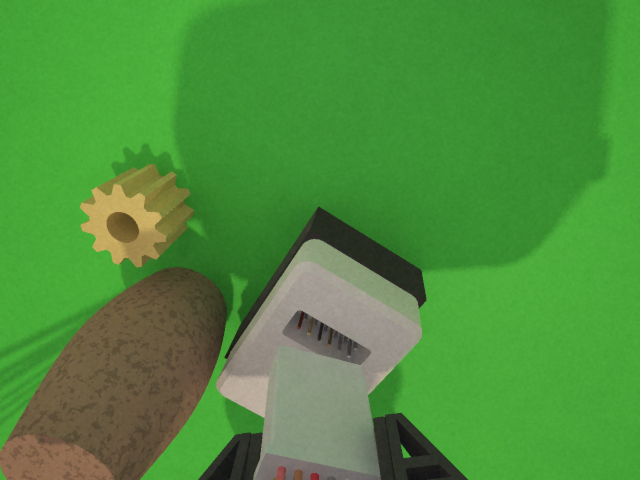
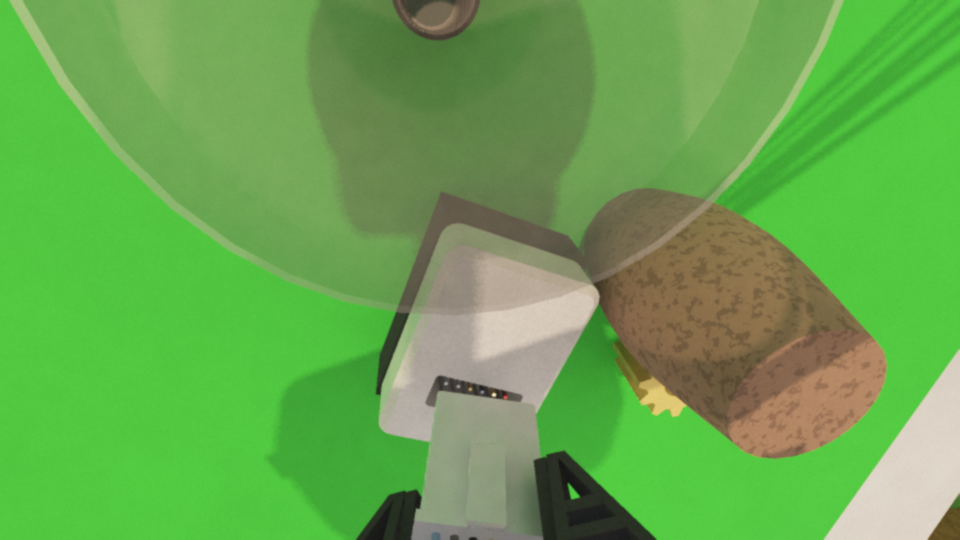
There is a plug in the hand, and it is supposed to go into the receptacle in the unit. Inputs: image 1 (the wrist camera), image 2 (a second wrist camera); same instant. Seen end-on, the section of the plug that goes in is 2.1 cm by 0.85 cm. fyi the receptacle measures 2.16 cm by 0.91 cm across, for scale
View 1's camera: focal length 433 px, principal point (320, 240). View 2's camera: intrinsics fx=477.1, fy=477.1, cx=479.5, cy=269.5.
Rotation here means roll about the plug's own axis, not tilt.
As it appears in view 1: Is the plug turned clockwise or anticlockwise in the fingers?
clockwise

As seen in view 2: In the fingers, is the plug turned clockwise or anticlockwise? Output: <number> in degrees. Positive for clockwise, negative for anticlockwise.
29

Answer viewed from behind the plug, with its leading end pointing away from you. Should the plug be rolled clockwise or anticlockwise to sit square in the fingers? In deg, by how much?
29° anticlockwise
